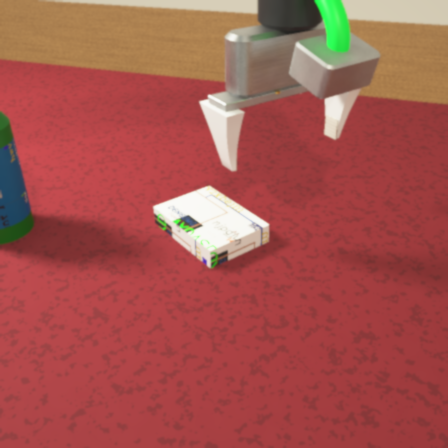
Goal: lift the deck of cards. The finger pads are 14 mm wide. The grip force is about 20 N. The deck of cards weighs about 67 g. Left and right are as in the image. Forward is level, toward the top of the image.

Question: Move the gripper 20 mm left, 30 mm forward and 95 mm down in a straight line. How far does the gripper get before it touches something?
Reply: About 57 mm
